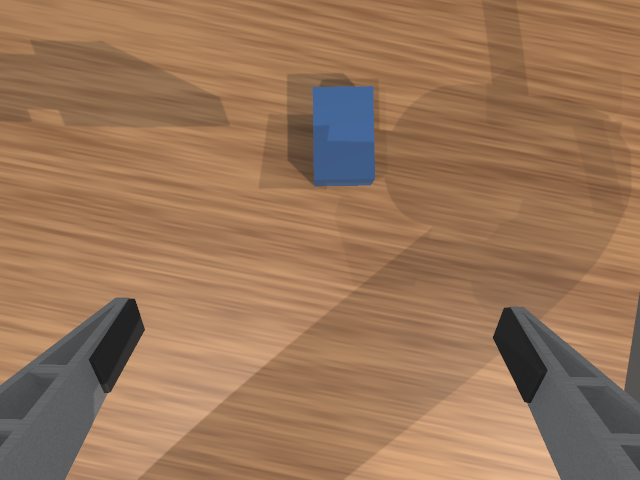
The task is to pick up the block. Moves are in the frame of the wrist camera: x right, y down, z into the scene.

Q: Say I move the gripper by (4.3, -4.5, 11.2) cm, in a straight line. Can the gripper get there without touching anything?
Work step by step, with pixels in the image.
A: Path of the gripper's tip: (319, 318) to (393, 200)
Height above the table: 13.2 cm to 2.2 cm
Nothing is in the way.
Answer: Yes
